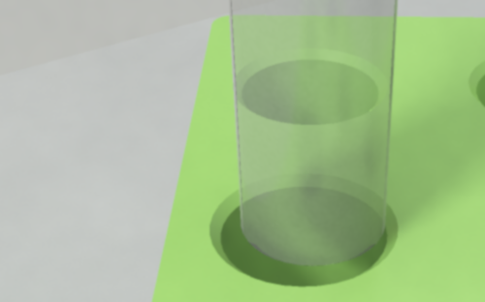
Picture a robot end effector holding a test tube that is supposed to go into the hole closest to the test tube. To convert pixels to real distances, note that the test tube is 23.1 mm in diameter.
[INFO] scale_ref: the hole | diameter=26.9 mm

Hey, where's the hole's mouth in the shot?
(303,225)
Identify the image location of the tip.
(313,225)
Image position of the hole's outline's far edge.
(304,178)
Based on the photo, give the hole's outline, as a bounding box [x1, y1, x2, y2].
[220, 178, 387, 279]
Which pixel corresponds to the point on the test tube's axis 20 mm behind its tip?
(313,117)
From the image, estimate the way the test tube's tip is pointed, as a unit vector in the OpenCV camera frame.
[0.00, 0.77, 0.64]
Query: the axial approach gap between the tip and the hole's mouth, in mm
0.2 mm
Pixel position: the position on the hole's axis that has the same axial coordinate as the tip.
(303,225)
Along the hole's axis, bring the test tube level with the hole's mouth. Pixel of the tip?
(313,225)
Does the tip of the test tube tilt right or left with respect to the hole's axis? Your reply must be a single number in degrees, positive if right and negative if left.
0
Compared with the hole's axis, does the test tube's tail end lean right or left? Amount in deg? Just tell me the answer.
0°
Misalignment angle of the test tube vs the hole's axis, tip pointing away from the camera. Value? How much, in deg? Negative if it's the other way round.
0
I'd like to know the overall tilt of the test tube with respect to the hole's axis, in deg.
0°
